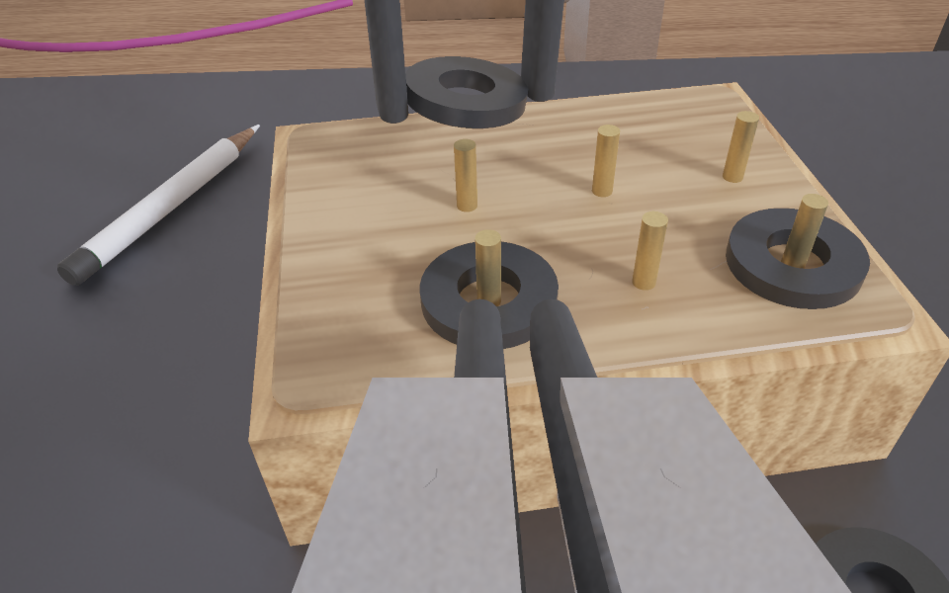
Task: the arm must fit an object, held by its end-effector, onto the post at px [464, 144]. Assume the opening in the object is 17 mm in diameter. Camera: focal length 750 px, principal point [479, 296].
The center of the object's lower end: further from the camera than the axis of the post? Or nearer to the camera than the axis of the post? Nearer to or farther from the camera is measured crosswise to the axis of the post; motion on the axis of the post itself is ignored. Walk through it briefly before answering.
Lower end at [465, 99], post at [464, 144]
Gap along the axis ≈ 5.5 mm
Pushed straight on, it lands at [465, 115]
Its miss has a component of 28.9 px further from the camera
Scale that way ≈ 1.77 px/mm
Offset = 28.9 / 1.77 = 16.3 mm
So: Further
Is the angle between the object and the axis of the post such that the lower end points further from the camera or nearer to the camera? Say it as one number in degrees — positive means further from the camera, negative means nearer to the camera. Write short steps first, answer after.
If it were straight, the object would be seen about 61° from end-on
It's seen about 65° from end-on
Its top leans 65 - 61 = 4° further from the camera, so its lower end points nearer to the camera
So: -4
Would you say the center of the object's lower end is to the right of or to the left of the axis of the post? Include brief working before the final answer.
Lower end at [465, 99], post at [464, 144]
Gap along the axis ≈ 5.5 mm
Pushed straight on, it lands at [465, 115]
Its miss has a component of 2.1 px to the right
Scale that way ≈ 3.34 px/mm
Offset = 2.1 / 3.34 = 0.6 mm
So: Right
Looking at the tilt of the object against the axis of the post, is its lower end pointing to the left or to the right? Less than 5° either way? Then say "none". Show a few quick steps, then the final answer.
Lower end at [465, 99]
10 mm back along its center line: [468, 68]
If it were straight, that would be at [463, 69]
The difference has a component of 4.7 px to the right
At about 3.4 px/mm, that's 4.7 / 3.4 = 1.4 mm
Its top leans asin(1.4 / 10) = 8° that way, so its lower end points to the left
So: Left
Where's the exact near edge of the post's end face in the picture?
[464, 151]
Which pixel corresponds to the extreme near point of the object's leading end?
[466, 128]
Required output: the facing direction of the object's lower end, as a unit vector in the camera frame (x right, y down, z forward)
[-0.11, 0.76, 0.64]
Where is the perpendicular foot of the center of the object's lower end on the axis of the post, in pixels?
[464, 128]
